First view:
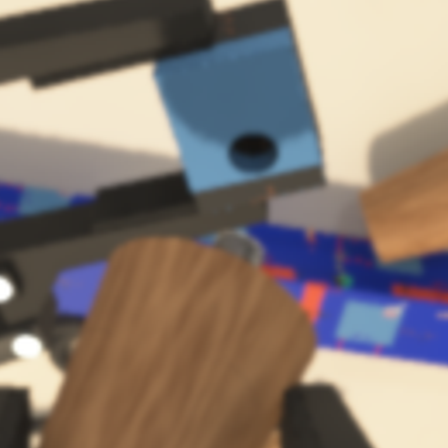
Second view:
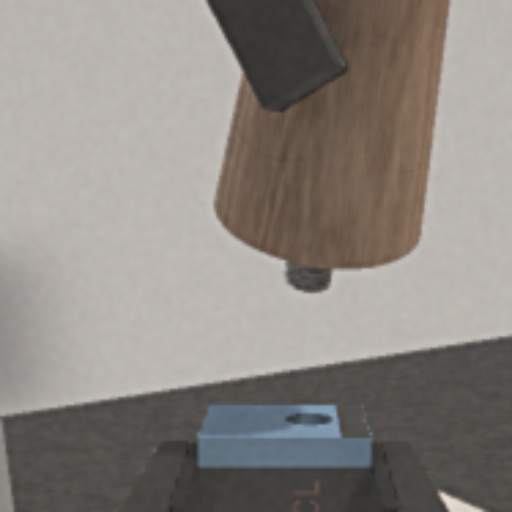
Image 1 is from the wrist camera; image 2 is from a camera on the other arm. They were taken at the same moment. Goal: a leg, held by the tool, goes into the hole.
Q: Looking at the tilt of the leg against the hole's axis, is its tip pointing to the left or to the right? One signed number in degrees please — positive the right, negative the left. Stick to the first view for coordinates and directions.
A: 22

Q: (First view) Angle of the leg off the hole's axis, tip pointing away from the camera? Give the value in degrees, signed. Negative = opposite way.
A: -14

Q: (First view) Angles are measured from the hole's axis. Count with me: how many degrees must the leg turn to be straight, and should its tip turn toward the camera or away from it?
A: 14 degrees, away from the camera.
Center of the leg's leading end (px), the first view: [240, 247]
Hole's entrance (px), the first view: [253, 153]
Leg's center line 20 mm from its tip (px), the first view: [189, 355]
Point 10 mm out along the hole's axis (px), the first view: [255, 190]
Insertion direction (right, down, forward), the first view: [0.01, -0.67, 0.74]
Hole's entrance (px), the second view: [309, 419]
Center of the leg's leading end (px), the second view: [306, 281]
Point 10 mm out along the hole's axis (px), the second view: [309, 361]
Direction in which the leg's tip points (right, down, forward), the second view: [-0.14, 0.78, 0.61]
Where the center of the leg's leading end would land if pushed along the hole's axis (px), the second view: [306, 422]
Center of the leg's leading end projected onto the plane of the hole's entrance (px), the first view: [237, 154]
